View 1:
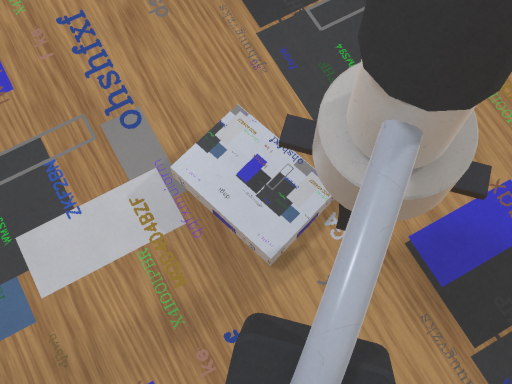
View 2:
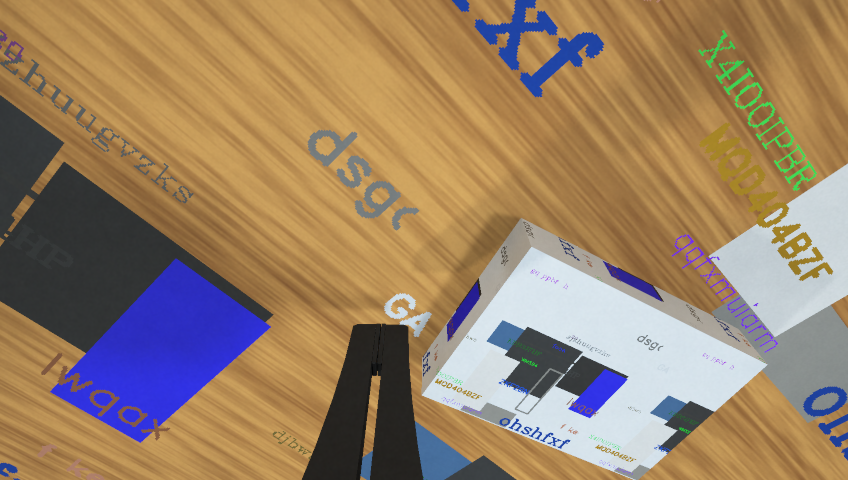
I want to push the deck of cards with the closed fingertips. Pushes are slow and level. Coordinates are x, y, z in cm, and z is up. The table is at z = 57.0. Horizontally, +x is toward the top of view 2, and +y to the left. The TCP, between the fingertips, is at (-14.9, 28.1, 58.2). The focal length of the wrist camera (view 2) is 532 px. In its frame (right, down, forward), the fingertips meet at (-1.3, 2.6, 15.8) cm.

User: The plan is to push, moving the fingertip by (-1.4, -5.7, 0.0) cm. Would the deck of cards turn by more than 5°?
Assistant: No.
